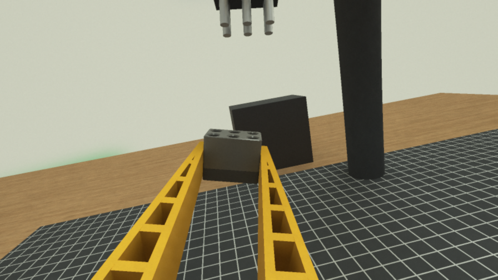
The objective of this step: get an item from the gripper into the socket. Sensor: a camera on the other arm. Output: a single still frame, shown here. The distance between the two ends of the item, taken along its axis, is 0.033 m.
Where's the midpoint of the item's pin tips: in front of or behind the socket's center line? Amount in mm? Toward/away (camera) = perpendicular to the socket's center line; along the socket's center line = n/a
Hard to tell from this view: somewhere between 11 mm in front and 1 mm behind. I'd look again from closer, or from another side.
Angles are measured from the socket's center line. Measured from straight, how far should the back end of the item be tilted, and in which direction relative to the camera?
18°, toward the camera
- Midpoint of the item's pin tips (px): (247, 29)
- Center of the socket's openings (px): (234, 133)
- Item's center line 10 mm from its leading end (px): (246, 11)
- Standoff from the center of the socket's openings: 61 mm
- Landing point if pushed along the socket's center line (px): (240, 136)
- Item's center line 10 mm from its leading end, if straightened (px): (248, 9)
